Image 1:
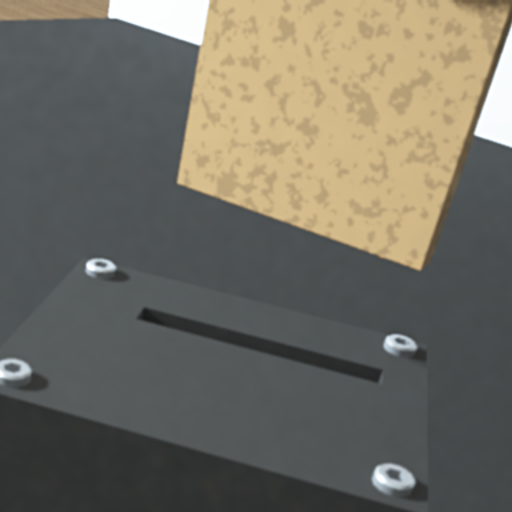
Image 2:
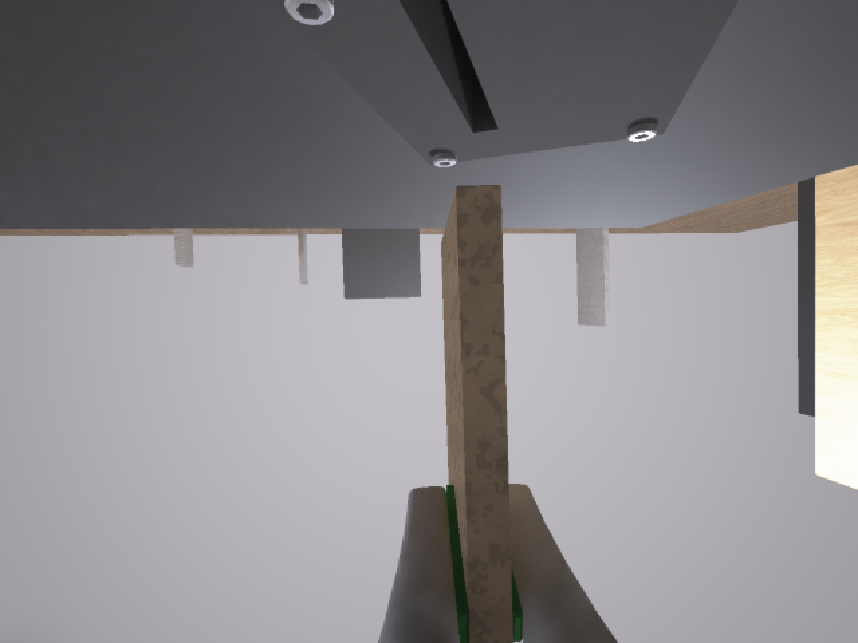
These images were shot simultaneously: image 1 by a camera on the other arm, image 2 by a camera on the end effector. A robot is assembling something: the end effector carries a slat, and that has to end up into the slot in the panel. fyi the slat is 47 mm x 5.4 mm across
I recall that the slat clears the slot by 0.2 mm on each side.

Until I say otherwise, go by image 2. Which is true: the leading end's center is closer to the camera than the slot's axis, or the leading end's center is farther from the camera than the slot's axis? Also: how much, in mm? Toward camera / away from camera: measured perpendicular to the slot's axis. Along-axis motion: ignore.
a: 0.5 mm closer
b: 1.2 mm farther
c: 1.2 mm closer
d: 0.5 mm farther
c

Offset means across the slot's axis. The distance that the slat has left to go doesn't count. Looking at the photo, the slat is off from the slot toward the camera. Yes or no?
Yes
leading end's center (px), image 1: [297, 221]
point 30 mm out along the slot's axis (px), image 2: [466, 251]
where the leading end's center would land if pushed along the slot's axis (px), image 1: [265, 345]
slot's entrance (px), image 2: [461, 79]

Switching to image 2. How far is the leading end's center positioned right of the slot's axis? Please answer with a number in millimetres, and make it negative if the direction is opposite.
-0.6

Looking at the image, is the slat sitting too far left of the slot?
Yes
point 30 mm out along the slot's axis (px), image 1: [296, 193]
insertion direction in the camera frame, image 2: [-0.03, -1.00, -0.03]

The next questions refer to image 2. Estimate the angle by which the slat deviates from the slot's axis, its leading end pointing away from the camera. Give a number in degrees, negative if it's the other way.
0
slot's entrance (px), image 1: [258, 344]

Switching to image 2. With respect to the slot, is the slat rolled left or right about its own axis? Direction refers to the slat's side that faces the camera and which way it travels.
right
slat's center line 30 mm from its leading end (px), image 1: [342, 41]
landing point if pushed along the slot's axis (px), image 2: [457, 76]
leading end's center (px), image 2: [461, 222]
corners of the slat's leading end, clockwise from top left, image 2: [456, 185], [501, 184], [464, 241], [440, 242]
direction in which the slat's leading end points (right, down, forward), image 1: [-0.14, 0.83, 0.53]
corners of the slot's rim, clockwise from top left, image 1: [144, 307], [383, 369], [382, 384], [135, 319]
